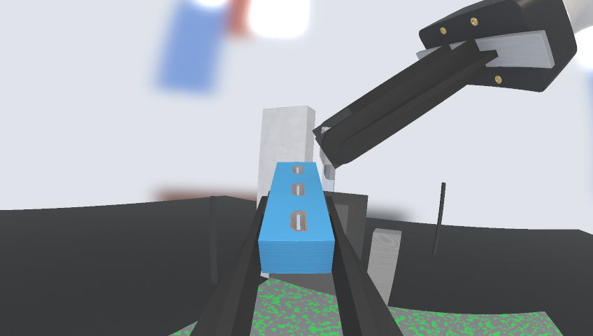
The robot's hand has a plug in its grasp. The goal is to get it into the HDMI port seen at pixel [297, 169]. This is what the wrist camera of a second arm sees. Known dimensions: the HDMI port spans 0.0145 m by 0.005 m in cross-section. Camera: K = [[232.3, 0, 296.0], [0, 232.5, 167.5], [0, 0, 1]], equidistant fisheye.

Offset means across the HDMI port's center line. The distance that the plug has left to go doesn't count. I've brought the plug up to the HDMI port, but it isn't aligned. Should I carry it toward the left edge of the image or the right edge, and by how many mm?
The left edge, 19.0 mm
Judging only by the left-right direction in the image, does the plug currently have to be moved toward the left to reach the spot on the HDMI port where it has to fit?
Yes
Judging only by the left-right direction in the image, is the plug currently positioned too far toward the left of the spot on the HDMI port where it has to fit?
No
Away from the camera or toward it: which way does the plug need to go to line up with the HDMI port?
away
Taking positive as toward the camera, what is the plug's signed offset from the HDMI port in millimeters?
+17.4 mm
